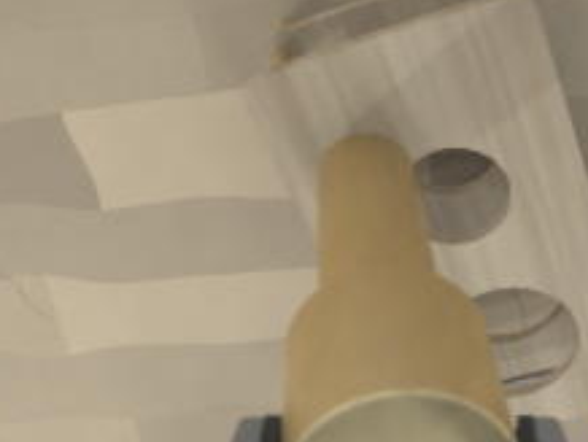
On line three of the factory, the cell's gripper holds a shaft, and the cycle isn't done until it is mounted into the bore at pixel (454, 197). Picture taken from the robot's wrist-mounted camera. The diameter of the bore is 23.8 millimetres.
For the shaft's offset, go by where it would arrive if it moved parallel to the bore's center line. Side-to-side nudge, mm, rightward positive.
17.8 mm

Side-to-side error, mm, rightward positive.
-17.8 mm

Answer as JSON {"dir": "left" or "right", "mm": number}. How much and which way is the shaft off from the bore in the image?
{"dir": "left", "mm": 17.8}

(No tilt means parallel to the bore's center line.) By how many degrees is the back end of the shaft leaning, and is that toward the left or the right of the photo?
4°, toward the right.

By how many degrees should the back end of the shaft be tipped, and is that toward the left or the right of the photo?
4°, toward the left.

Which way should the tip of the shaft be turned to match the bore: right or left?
Right

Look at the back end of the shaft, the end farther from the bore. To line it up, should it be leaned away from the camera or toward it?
Away

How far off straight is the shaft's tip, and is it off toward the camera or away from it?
6°, away from the camera

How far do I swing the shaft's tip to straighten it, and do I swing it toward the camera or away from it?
6°, toward the camera

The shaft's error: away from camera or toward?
Toward the camera.

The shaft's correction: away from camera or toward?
Away from the camera.
